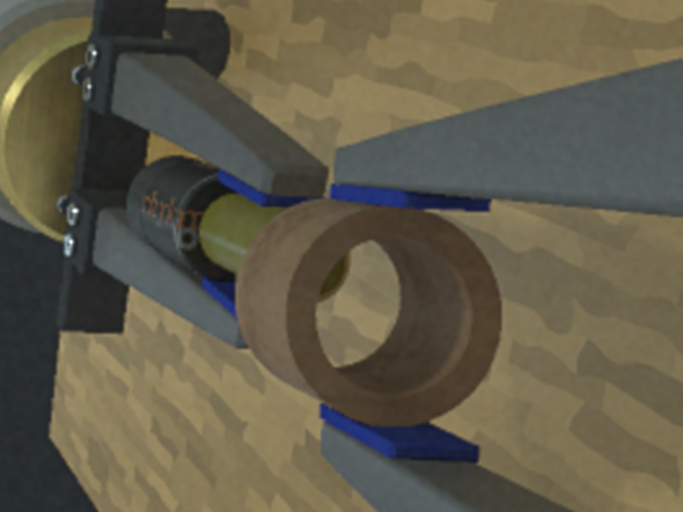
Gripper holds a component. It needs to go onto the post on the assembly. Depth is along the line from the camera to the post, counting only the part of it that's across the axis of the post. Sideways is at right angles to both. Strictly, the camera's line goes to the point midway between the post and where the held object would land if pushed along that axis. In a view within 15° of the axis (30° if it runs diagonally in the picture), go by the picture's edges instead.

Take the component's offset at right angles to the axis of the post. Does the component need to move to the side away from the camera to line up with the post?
Yes
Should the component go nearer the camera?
No
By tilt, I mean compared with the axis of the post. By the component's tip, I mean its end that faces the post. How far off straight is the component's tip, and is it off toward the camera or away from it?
4°, away from the camera
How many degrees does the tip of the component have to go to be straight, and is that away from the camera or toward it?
4°, toward the camera
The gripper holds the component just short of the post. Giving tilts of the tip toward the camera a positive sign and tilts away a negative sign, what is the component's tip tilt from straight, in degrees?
-4°
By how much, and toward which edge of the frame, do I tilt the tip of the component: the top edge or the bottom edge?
5° toward the top edge
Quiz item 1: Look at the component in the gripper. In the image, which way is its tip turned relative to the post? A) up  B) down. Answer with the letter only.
B
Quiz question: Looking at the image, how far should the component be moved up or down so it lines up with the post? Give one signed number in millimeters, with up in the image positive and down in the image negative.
+3 mm
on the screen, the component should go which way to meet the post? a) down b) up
b
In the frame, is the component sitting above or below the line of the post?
Below
